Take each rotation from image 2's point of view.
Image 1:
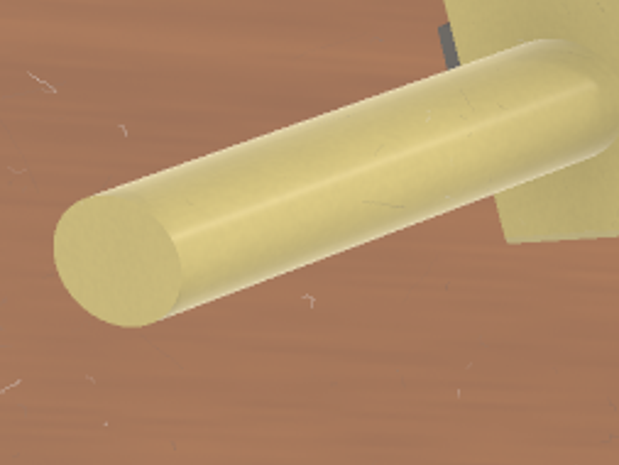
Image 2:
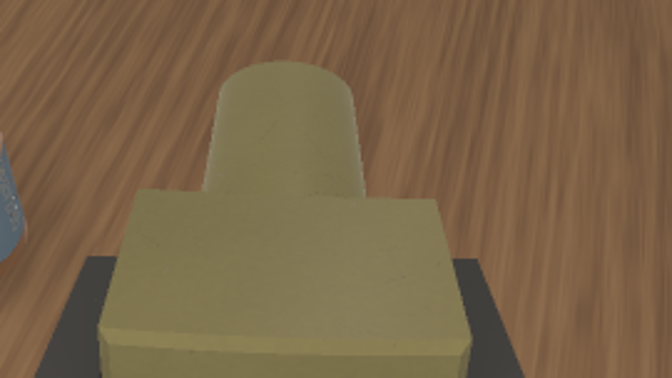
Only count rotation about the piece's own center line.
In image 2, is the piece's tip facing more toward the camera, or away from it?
Away
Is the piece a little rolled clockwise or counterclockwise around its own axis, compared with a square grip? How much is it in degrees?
Clockwise, 2°
